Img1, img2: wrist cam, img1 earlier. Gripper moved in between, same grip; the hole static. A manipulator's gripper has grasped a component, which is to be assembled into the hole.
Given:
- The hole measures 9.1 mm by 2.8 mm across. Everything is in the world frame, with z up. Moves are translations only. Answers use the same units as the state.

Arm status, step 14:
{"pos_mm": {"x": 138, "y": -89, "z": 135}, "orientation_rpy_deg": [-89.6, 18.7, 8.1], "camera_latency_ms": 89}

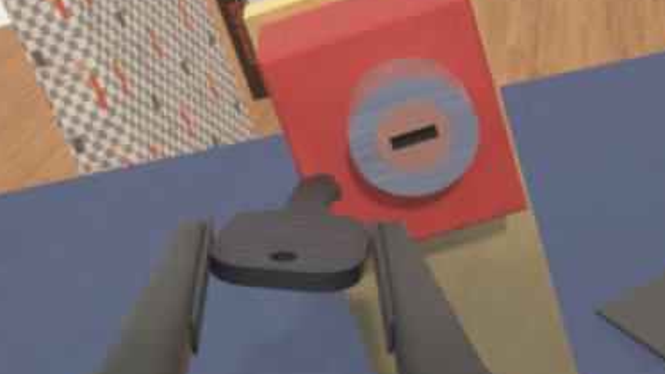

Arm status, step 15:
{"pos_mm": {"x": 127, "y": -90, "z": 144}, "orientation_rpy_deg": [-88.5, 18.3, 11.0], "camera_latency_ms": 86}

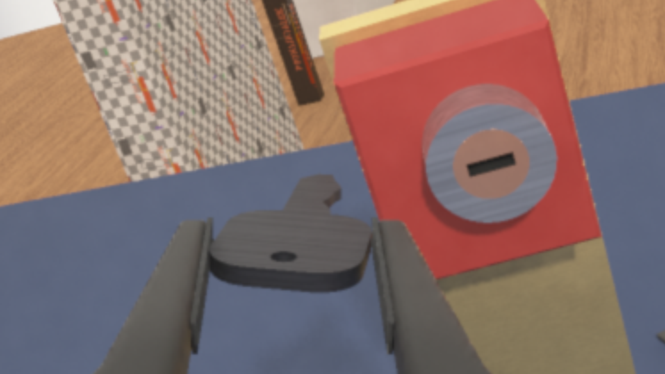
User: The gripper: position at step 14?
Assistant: {"x": 138, "y": -89, "z": 135}
